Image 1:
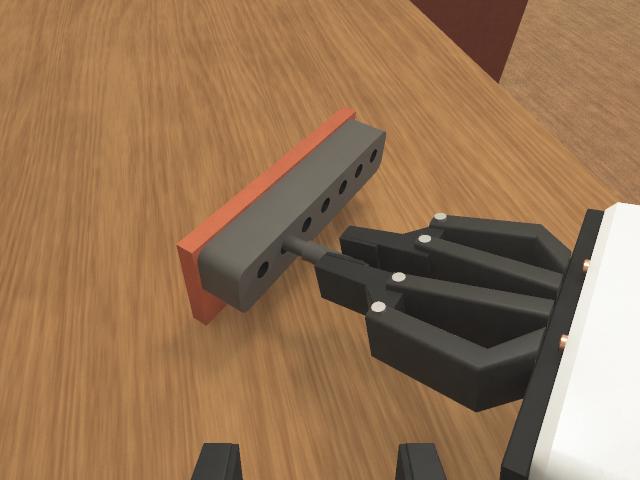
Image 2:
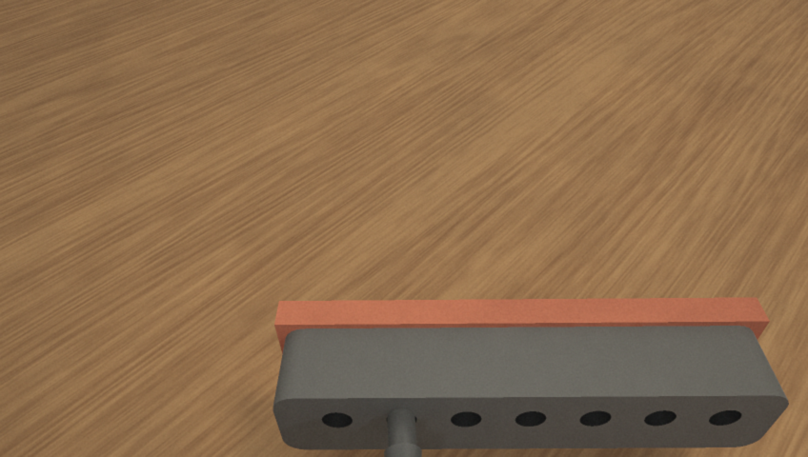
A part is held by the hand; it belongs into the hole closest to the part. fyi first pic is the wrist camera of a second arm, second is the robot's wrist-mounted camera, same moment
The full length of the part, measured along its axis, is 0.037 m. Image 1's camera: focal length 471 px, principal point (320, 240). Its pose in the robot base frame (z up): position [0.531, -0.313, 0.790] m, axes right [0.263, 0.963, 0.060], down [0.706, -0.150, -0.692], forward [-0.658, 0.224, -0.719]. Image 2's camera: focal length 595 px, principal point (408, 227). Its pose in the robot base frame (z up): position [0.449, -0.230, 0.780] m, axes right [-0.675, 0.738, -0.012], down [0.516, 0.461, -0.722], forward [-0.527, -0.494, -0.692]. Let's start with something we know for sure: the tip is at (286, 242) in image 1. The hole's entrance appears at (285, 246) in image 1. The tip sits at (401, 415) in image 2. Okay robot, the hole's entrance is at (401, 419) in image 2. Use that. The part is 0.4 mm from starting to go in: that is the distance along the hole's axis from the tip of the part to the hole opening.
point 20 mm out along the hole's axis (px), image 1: (325, 266)
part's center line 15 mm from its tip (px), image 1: (317, 255)
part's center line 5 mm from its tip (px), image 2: (401, 434)
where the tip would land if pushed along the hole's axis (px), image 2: (401, 414)
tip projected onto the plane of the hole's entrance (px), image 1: (285, 241)
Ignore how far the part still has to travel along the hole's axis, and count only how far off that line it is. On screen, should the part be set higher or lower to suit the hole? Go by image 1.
lower
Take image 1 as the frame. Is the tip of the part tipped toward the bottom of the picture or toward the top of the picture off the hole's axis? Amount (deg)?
down, 4°
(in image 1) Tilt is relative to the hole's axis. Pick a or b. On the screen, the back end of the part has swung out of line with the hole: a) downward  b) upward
b
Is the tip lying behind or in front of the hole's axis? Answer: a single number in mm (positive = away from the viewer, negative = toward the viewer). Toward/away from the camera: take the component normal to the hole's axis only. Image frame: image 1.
-2.3
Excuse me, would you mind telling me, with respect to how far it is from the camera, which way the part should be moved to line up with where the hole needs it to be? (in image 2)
Farther from the camera
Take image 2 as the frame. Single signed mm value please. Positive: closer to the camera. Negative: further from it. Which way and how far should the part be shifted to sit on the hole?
-2.8
